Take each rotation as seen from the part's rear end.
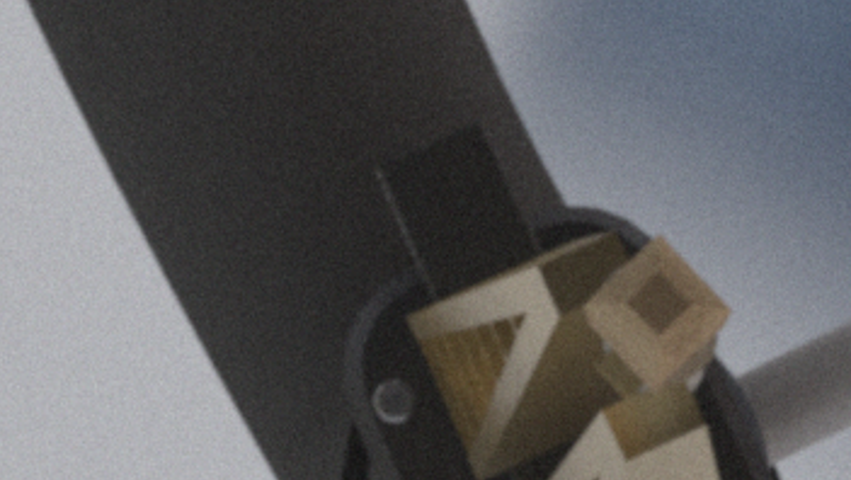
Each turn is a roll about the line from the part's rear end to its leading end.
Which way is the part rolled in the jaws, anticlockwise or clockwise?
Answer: clockwise
